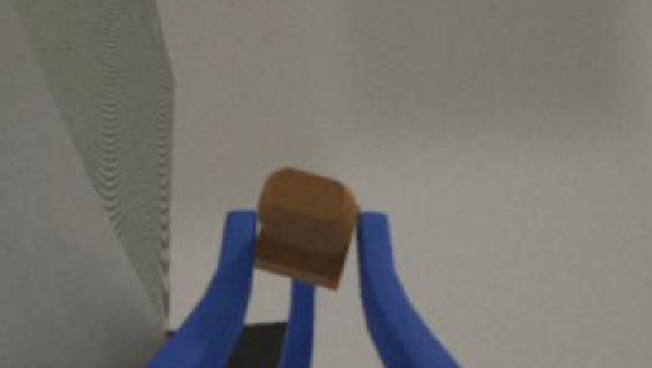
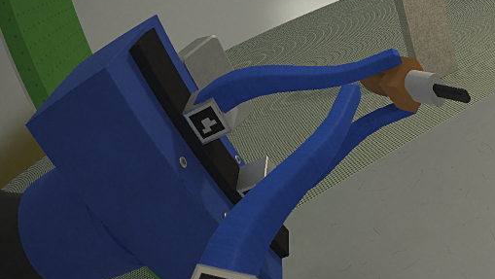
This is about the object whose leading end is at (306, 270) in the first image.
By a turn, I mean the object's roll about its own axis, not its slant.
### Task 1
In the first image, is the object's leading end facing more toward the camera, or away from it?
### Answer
away
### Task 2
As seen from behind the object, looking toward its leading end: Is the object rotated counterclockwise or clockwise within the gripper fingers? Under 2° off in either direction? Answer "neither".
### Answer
clockwise
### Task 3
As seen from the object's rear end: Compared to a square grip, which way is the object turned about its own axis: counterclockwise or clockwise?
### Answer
clockwise
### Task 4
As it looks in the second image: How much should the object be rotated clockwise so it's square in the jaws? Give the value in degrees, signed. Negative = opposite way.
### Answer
15
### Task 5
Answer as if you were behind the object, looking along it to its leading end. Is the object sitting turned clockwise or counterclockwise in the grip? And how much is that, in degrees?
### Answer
15° clockwise
